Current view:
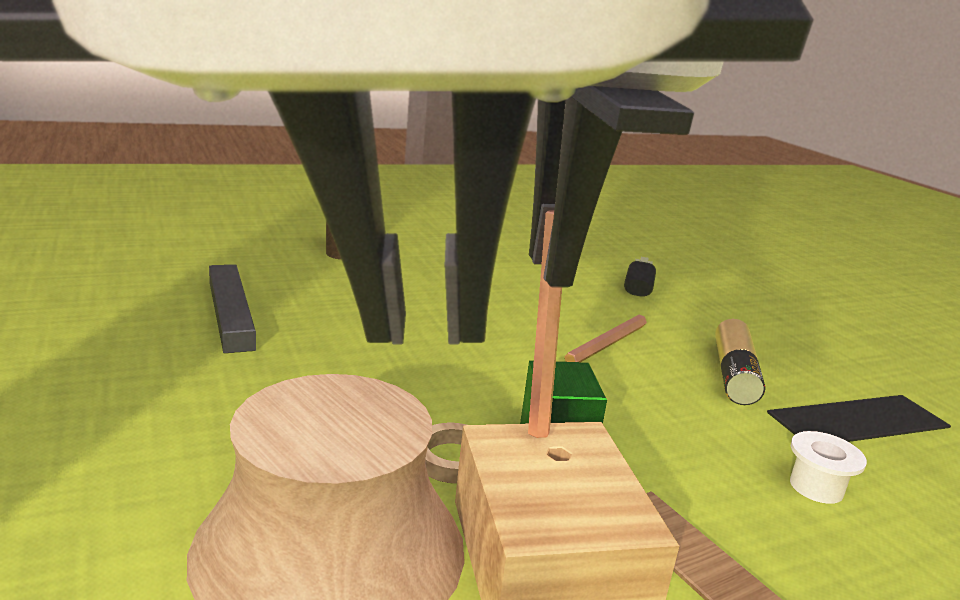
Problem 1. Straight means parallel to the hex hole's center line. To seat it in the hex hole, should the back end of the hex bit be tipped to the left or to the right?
right
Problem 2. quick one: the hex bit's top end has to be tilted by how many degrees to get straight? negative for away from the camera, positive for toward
+8.6°
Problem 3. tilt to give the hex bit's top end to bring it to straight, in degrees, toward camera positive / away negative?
+8.6°
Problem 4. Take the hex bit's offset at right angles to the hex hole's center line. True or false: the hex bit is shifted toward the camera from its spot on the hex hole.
False
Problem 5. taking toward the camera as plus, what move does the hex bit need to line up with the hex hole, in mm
+5.4 mm
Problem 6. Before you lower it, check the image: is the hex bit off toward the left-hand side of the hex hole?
Yes
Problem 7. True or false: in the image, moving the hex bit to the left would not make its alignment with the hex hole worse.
False
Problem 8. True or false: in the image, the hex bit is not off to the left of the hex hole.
False
